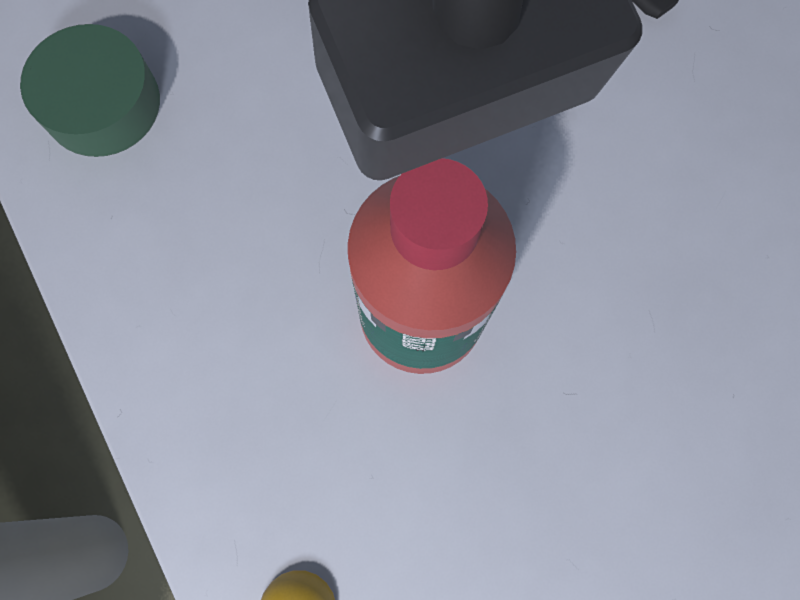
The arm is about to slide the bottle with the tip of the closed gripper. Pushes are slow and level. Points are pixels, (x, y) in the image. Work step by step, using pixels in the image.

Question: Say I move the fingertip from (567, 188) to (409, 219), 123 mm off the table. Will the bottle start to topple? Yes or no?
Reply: Center of mass: (427, 278)
The push is 123 mm up, and the edge of the base is 28 mm past the center of mass.
Tipping takes table friction over about 0.2, and most tables have more.
Answer: Yes
